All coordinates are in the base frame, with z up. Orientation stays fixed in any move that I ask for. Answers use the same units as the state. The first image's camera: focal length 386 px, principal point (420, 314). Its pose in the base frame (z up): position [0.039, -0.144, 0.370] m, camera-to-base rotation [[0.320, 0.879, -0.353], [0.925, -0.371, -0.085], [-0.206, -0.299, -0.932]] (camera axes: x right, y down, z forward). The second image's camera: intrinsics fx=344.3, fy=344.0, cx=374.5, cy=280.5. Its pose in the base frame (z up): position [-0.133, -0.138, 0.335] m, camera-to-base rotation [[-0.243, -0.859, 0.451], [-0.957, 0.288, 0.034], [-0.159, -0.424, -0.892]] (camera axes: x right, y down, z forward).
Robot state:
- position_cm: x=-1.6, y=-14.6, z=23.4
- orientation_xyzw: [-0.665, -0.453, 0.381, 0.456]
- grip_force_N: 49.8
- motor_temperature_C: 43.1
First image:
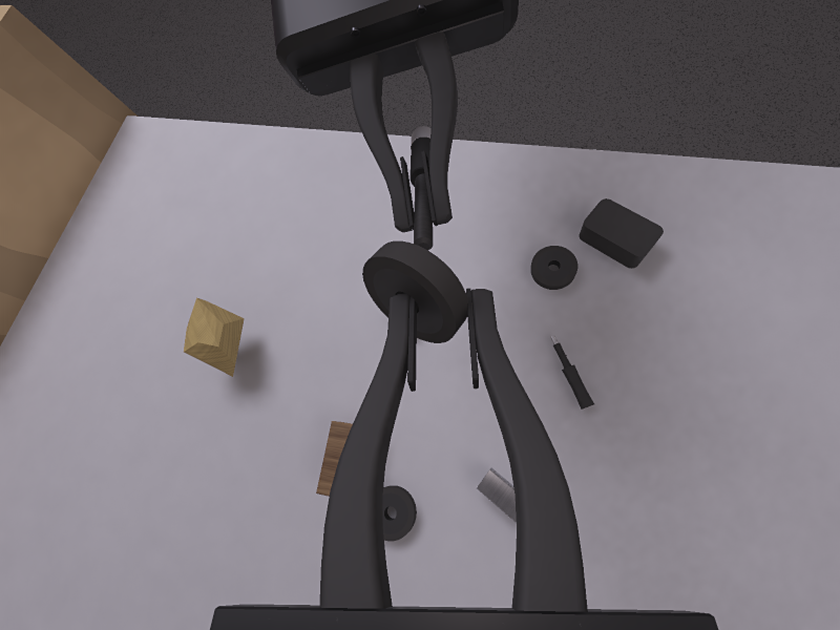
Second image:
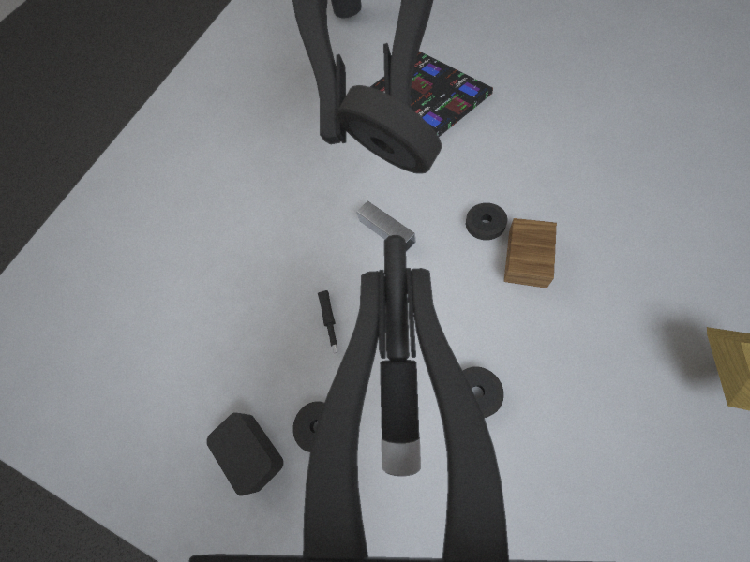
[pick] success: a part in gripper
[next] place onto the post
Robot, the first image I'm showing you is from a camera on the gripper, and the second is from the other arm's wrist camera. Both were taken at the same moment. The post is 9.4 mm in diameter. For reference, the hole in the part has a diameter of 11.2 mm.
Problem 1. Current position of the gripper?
x=-1.6, y=-14.6, z=23.4

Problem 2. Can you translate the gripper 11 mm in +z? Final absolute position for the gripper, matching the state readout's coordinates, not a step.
x=-1.6, y=-14.6, z=24.5

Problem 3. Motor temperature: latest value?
43.1 C
